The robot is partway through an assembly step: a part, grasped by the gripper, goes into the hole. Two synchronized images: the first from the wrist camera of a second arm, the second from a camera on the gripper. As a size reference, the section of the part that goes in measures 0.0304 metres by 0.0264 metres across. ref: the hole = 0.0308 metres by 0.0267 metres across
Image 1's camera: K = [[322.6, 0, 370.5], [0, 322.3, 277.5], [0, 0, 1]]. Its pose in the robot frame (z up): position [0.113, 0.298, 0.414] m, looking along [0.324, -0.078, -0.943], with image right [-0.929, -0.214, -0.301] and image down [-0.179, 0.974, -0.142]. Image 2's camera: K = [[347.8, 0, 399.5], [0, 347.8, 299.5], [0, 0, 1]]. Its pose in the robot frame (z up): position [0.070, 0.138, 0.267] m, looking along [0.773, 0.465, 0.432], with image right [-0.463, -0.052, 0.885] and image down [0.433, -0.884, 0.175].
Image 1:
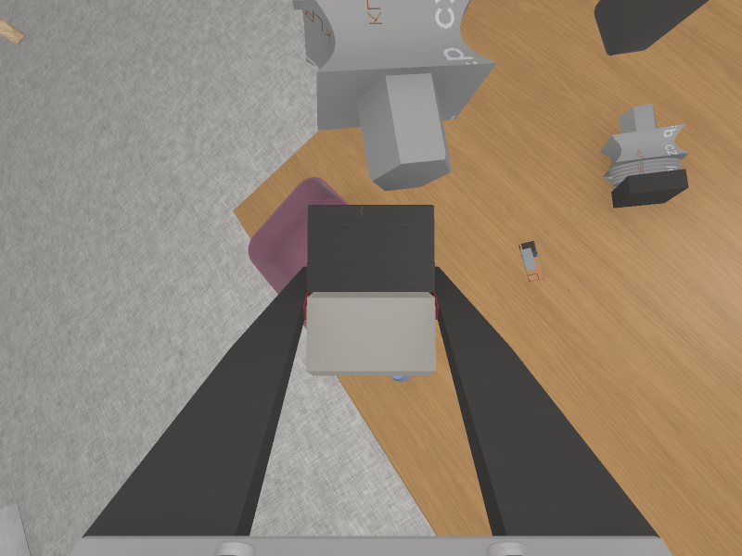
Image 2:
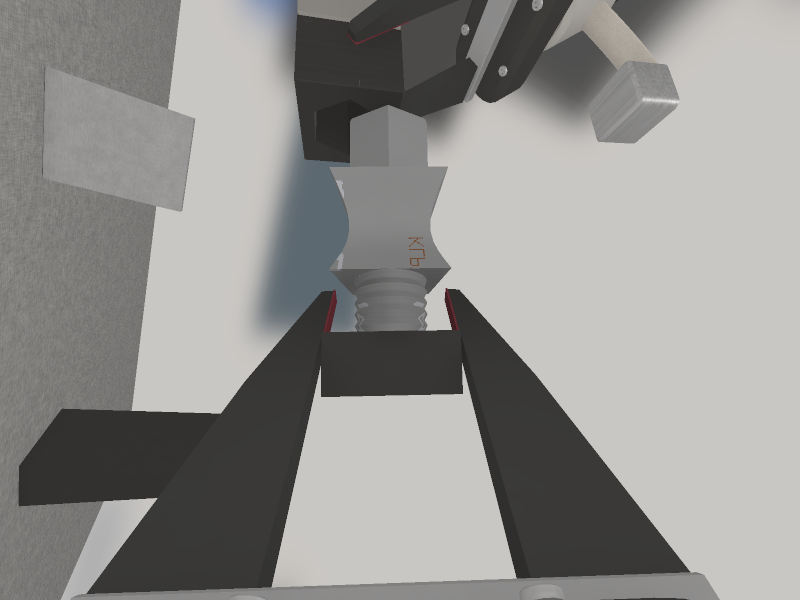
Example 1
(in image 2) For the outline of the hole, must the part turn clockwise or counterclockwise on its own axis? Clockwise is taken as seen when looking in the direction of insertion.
clockwise
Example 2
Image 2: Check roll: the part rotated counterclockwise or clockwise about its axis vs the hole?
counterclockwise
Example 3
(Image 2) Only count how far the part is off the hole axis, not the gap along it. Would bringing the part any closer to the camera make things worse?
Yes
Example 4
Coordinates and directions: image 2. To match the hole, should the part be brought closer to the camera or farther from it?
Farther
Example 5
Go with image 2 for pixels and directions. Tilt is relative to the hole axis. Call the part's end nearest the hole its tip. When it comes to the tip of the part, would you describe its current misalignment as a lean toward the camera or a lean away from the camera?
Toward
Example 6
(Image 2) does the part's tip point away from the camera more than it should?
no
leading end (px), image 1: (412, 176)
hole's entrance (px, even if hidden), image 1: (370, 218)
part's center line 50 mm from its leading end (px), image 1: (388, 42)
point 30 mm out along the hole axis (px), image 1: (370, 143)
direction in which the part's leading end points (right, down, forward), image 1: [0.17, 0.99, -0.05]
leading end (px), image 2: (388, 130)
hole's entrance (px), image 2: (348, 130)
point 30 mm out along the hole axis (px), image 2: (348, 195)
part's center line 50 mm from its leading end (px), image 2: (390, 265)
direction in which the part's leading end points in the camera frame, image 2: [-0.02, -0.99, 0.10]
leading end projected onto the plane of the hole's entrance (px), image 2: (387, 105)
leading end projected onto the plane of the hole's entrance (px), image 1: (412, 208)
